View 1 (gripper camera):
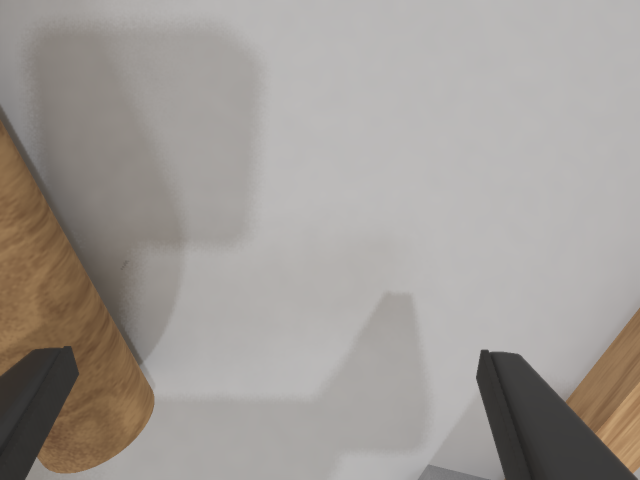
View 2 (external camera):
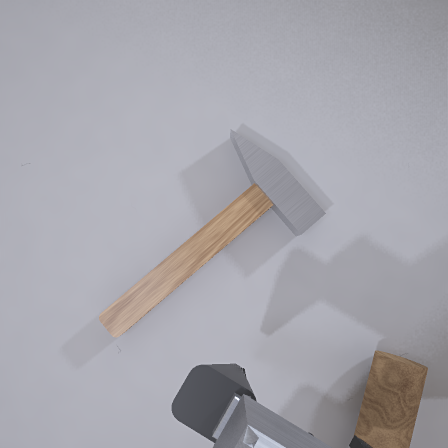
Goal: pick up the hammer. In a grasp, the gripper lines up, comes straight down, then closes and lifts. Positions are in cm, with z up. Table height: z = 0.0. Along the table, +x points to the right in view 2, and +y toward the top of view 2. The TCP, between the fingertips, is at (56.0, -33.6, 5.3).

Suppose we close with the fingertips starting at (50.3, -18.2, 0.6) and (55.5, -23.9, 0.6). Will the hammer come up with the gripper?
Yes.
